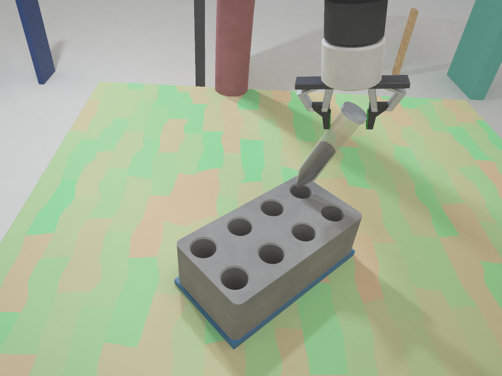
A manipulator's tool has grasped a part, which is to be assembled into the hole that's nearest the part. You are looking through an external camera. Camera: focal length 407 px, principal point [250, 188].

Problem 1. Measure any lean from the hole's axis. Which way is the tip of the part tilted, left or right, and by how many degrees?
Left, 21.8 degrees
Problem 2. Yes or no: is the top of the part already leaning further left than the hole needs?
no
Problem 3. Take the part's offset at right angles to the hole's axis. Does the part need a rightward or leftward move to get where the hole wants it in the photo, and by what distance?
Rightward, 5.3 mm
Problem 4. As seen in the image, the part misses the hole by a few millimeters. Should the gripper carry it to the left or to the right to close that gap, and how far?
To the right, 5.3 mm
